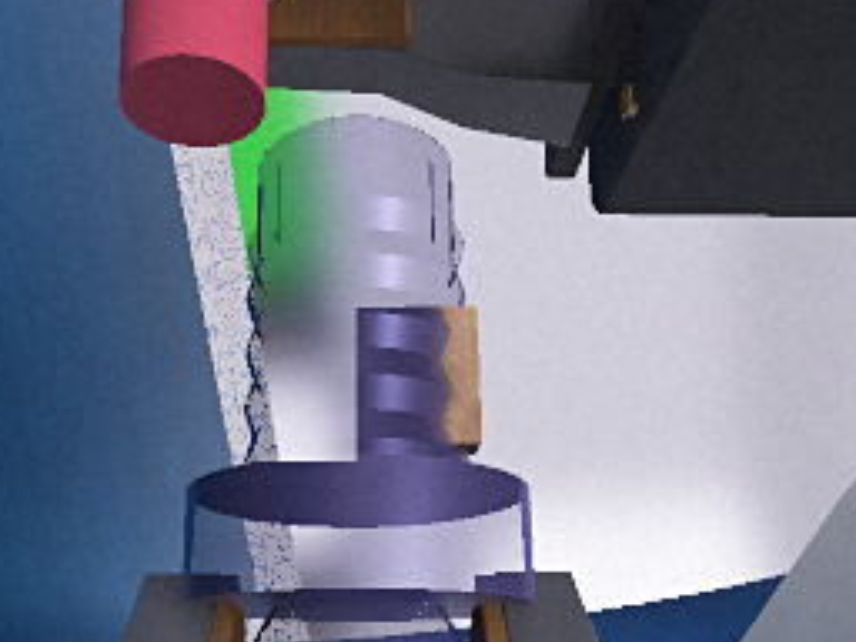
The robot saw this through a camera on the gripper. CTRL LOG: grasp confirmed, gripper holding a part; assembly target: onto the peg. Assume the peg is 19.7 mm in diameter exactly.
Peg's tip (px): [192, 104]
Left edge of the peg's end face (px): [119, 102]
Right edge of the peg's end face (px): [266, 106]
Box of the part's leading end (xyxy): [258, 114, 451, 221]
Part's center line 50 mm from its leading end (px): [357, 532]
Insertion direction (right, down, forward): [-0.01, -0.97, 0.23]
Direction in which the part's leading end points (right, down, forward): [0.00, -0.98, 0.22]
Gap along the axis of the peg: 7.7 mm
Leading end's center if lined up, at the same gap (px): [191, 155]
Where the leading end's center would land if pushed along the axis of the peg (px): [354, 124]
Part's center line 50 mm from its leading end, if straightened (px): [360, 532]
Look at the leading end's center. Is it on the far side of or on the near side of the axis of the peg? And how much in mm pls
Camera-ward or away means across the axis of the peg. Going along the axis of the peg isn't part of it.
Far side, 3.2 mm
